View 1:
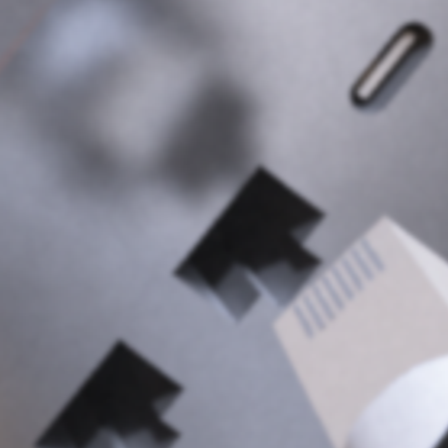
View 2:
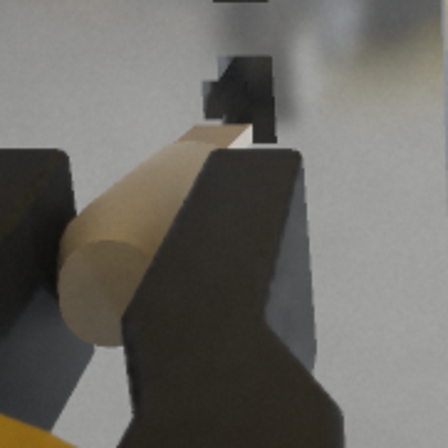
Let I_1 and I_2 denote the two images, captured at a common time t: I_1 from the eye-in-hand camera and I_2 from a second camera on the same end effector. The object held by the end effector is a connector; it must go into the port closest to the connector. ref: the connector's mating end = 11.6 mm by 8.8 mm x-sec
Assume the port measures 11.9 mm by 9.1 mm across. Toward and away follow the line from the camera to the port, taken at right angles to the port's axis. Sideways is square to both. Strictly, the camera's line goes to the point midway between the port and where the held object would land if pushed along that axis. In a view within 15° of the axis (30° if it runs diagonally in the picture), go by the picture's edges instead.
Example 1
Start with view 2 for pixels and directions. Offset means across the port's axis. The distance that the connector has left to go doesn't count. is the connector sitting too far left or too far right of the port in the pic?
too far right

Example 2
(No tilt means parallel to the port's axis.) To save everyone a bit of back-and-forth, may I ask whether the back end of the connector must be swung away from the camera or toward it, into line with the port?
Away

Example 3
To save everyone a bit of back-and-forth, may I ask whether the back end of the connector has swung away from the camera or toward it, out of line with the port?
Toward

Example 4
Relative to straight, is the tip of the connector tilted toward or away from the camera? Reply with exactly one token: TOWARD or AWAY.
AWAY

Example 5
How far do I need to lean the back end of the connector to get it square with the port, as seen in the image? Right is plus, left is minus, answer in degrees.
4.5°

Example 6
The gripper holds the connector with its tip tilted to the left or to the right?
The tip is tilted to the right.

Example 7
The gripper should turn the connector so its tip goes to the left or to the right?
So the tip goes to the left.

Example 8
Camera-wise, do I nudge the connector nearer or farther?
nearer
